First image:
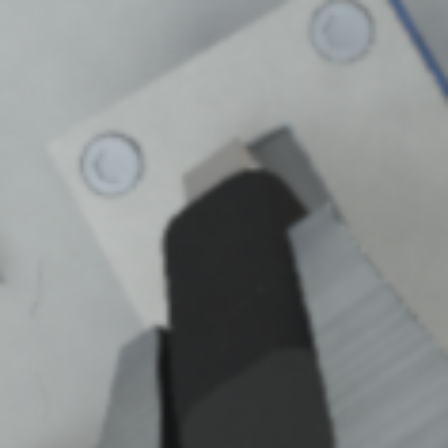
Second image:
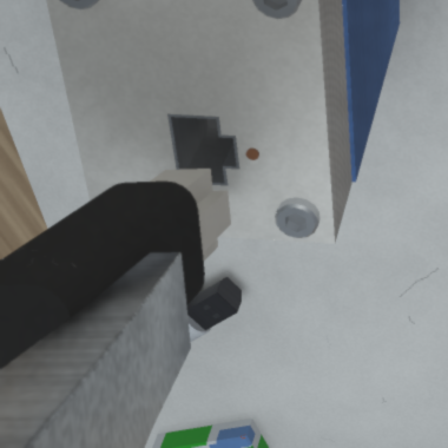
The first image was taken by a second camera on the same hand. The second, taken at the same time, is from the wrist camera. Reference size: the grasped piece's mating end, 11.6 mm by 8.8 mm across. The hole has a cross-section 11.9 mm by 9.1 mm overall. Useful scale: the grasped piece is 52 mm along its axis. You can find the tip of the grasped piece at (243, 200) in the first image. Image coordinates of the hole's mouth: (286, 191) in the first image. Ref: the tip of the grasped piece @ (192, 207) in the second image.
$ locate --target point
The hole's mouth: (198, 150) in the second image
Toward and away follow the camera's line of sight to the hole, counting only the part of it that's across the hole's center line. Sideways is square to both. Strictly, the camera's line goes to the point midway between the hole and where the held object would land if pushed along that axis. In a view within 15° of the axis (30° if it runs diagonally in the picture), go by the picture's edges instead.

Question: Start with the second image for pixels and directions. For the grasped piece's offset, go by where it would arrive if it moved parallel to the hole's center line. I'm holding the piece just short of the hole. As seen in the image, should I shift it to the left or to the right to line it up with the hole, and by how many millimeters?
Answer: To the left, 2.9 mm
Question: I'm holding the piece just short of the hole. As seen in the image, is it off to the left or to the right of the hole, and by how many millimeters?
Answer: To the right, 2.9 mm
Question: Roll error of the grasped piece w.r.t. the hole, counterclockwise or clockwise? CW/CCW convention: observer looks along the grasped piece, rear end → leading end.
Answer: counterclockwise
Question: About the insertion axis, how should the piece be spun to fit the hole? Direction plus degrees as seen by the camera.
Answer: CW 5.5°
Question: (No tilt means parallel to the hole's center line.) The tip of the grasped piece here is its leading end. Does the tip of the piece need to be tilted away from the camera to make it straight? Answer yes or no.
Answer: no
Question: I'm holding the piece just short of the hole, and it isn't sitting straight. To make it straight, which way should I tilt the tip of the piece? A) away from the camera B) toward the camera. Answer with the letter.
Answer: B
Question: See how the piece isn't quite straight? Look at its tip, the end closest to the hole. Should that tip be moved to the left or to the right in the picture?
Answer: Left
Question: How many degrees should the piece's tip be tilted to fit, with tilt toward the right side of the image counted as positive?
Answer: -10.3°
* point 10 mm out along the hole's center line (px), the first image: (276, 196)
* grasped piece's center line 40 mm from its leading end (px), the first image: (282, 386)
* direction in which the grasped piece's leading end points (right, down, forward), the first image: [0.00, -0.23, 0.97]
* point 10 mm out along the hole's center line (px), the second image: (178, 189)
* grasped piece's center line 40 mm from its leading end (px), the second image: (67, 316)
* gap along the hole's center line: 12.5 mm
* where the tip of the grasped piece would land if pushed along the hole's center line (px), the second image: (216, 157)
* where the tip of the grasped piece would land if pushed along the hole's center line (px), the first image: (259, 193)
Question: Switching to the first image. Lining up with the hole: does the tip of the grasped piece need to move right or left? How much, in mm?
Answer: right, 2.9 mm
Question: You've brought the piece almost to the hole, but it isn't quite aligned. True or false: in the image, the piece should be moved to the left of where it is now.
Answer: False
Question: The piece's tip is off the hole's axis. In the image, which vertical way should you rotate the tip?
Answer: Down
